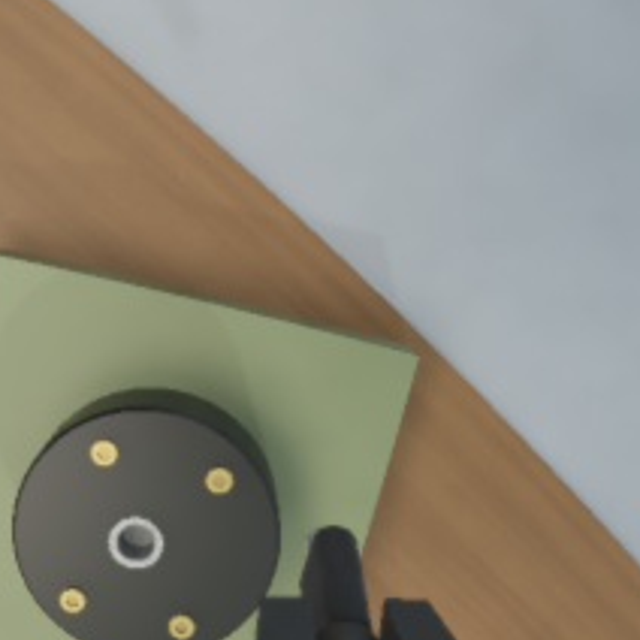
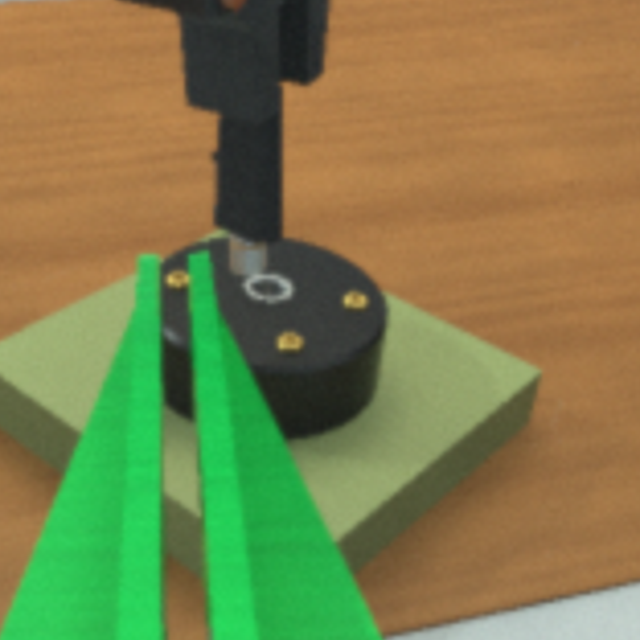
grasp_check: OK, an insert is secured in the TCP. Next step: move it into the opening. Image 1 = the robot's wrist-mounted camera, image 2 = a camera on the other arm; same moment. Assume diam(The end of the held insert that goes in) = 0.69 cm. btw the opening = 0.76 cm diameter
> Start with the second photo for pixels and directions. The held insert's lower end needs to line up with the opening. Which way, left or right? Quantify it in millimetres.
4.8 mm right

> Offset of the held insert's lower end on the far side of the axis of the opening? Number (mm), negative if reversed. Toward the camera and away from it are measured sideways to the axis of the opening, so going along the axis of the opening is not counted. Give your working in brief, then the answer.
The second photo: tip at (247, 267), opening at (268, 287)
The first photo: tip at (324, 544), opening at (135, 543)
Let g be the gap along the axis, d the offset away from the second photo's camera, and s the offset to the right in the second photo
s ≈ -4.8 mm
In the second photo it looks 3.4 mm out along the axis: 0.84 g + 0.54 d + 0.01 s = 3.4
In the first photo it looks 31.2 mm across the axis (right is positive): -0.76 d - 0.65 s = 31.2
Solving: g = 27.9 mm, d = -36.9 mm
=> -36.9
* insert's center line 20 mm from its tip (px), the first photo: (333, 596)
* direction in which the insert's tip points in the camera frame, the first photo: [0.07, -0.36, 0.93]
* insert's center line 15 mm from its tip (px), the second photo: (248, 197)
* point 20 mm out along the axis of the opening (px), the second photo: (276, 211)
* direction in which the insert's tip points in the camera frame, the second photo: [0.02, 0.88, 0.48]
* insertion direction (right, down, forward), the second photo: [-0.04, 0.86, 0.51]
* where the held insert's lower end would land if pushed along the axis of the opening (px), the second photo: (236, 383)
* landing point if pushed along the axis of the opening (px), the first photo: (313, 496)

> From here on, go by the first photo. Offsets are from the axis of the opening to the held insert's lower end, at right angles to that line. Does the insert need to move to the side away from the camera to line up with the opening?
Yes
